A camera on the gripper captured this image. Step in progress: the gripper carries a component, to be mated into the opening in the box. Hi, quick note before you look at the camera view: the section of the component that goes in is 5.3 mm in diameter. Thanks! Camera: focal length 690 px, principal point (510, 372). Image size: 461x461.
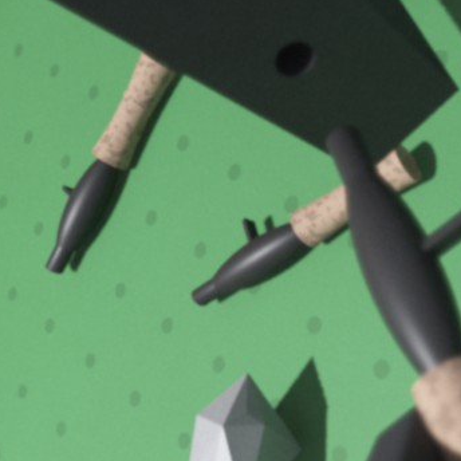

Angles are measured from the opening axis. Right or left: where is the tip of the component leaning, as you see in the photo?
right
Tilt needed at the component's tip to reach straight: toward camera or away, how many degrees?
Toward, 3°
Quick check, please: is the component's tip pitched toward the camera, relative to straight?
No
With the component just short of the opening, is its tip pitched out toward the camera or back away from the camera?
Back away from the camera
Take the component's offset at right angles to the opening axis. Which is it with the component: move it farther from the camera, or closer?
Move it closer to the camera, 5.7 mm.
